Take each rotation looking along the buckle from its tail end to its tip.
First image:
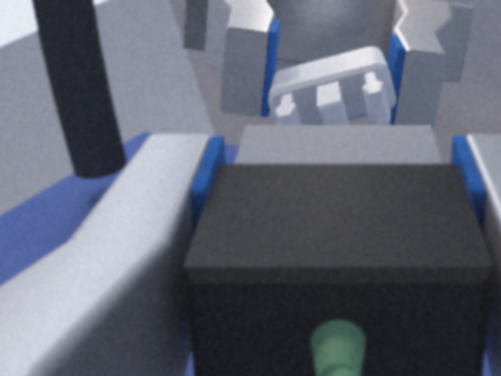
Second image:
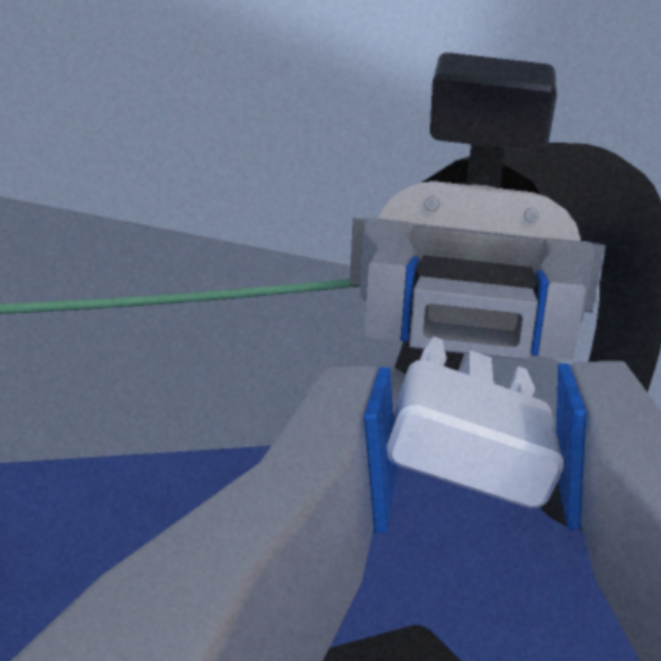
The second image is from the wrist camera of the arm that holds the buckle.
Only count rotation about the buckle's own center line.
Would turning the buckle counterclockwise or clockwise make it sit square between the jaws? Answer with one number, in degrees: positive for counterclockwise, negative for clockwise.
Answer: 22
